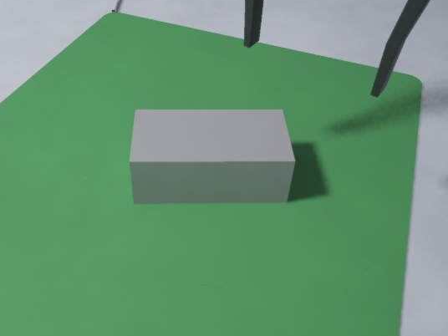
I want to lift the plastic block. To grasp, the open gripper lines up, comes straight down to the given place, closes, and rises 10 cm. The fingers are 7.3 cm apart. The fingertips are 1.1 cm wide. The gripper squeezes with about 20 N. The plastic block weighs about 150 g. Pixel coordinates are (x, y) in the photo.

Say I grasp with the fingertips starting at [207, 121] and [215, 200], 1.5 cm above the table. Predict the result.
It's held firmly, and lifts cleanly.
